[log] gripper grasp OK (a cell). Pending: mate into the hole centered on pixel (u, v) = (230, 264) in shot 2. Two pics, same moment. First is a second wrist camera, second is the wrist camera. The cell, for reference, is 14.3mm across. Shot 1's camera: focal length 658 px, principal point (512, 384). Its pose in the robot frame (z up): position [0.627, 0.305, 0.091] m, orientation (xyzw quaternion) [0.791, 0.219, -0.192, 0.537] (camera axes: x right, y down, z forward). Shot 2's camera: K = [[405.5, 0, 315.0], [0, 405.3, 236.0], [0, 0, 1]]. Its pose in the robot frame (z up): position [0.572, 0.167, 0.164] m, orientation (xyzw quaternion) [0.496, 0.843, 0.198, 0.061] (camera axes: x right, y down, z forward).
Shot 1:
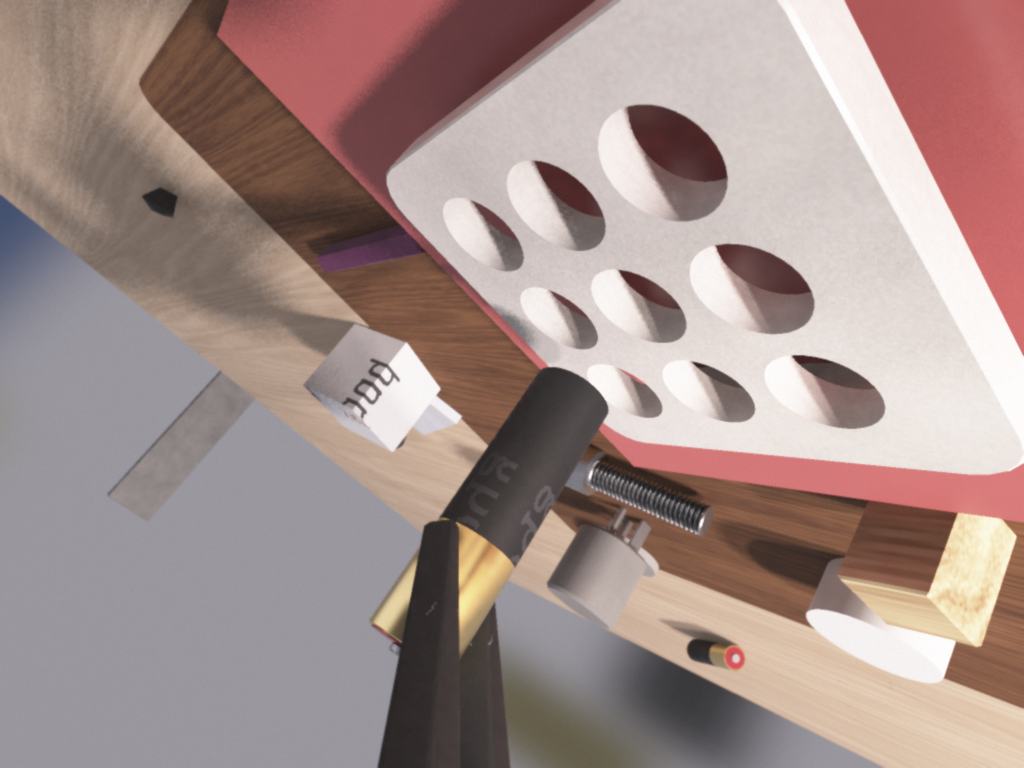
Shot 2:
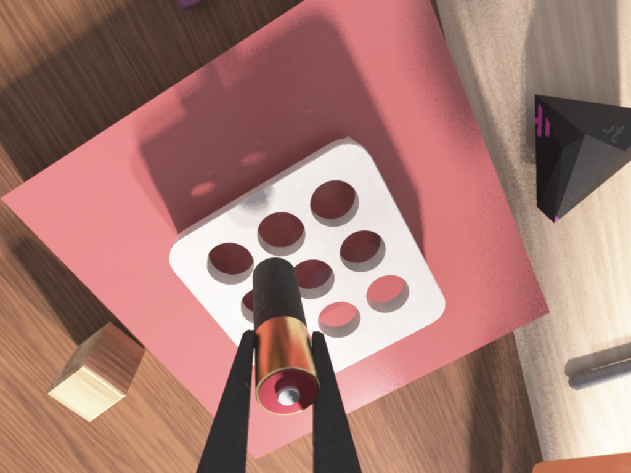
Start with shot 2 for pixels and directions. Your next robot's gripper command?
Tilt the cell's back end 3.6° to the left, pivoting on its leading end. Move the cell 15 mm to the left and 3 mm further from the camera. Then slide it straight in.
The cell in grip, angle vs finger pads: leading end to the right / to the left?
left
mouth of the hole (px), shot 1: (624, 391)
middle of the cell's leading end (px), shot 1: (573, 392)
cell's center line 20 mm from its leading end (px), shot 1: (514, 483)
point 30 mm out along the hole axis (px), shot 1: (546, 517)
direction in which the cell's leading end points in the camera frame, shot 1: [0.52, -0.75, 0.41]
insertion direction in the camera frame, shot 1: [0.54, -0.77, 0.35]
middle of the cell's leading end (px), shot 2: (274, 275)
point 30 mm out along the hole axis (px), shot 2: (219, 312)
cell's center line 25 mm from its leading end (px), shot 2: (279, 322)
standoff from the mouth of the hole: 12 mm
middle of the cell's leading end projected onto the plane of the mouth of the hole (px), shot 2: (274, 259)
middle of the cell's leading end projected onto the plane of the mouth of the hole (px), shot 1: (605, 343)
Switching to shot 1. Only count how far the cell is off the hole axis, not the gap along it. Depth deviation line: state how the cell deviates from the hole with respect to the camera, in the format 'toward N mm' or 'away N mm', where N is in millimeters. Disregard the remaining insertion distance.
toward 13 mm
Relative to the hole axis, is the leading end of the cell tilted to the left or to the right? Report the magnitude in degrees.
0.7° left
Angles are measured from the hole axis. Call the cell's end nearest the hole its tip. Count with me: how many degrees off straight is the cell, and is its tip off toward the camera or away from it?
4.0 degrees, away from the camera.
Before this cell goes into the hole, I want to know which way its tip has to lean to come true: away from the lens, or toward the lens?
Toward the lens
